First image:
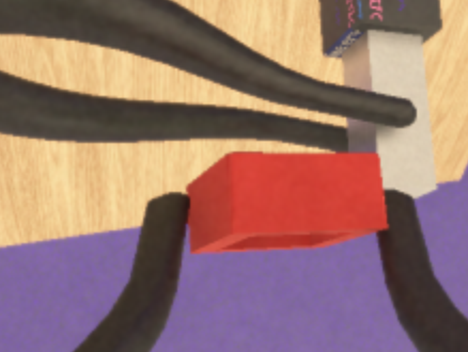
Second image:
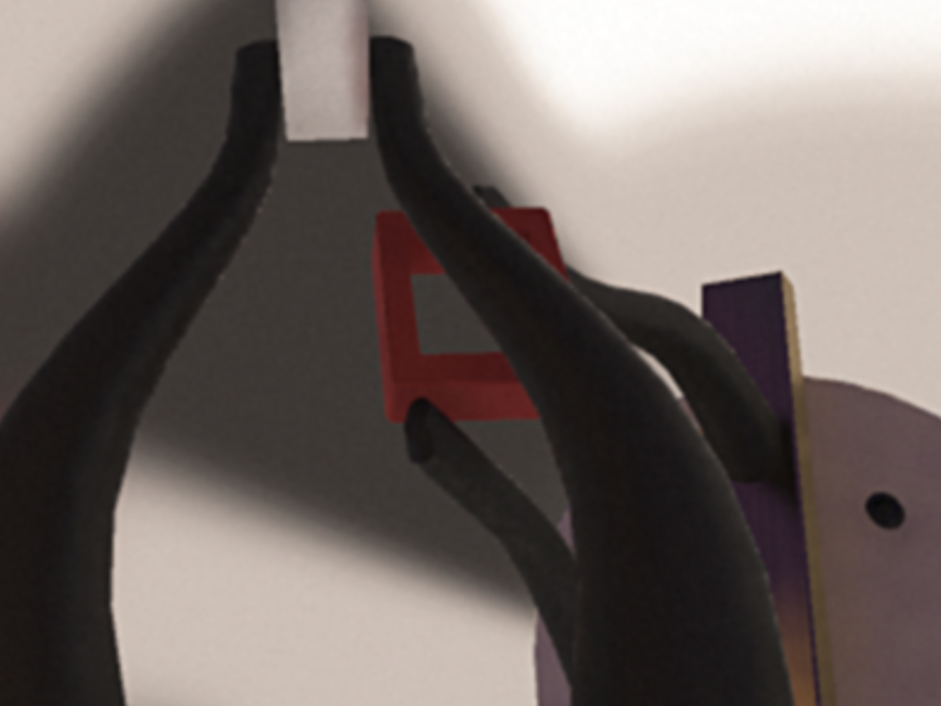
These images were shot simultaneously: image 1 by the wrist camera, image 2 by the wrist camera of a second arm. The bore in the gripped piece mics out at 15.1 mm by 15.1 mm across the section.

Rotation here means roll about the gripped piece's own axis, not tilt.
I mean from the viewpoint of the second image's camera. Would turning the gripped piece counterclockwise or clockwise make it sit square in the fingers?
Clockwise

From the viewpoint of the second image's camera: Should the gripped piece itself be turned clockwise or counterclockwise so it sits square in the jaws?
Clockwise

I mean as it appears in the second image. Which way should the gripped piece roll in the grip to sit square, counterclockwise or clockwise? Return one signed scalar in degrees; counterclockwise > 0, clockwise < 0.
-21

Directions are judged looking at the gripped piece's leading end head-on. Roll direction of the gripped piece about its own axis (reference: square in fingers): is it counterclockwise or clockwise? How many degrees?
21° counterclockwise
